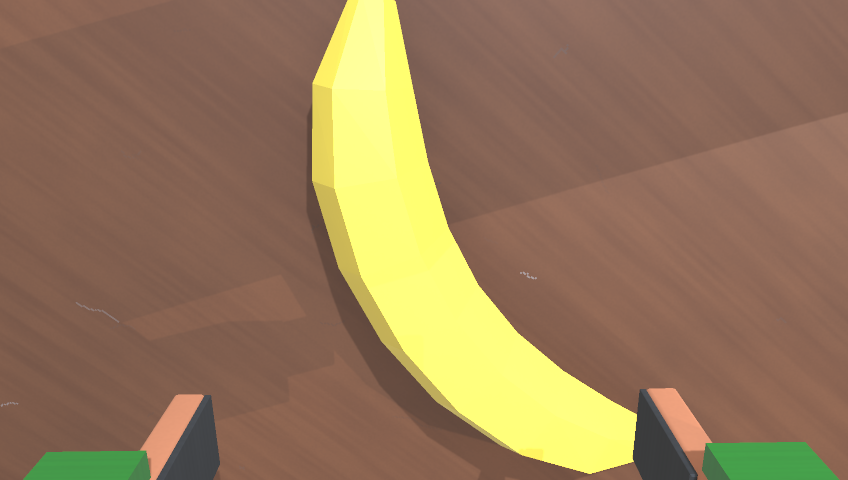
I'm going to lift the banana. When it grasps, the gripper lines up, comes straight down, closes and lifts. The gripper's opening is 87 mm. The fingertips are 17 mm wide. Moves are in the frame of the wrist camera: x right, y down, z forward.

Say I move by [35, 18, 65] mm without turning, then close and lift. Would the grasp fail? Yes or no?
Yes

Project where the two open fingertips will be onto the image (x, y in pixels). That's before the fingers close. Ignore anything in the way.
[396, 426] and [680, 423]

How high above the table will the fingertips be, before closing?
26 mm

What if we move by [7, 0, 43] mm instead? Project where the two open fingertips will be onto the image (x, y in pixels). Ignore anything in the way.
[292, 383] and [610, 379]
